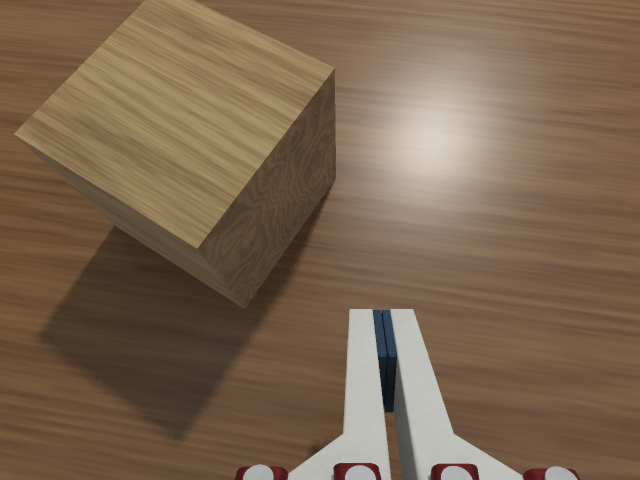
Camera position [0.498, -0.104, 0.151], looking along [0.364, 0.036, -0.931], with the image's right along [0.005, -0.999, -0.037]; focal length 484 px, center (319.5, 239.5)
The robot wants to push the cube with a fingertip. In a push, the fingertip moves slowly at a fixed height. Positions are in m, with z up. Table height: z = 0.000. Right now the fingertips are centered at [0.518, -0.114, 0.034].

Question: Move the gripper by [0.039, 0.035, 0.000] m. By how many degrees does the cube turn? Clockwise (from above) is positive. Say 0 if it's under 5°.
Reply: 0

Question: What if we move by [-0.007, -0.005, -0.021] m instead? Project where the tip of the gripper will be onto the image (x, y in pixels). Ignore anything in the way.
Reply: [393, 375]

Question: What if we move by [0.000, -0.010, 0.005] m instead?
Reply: [427, 333]
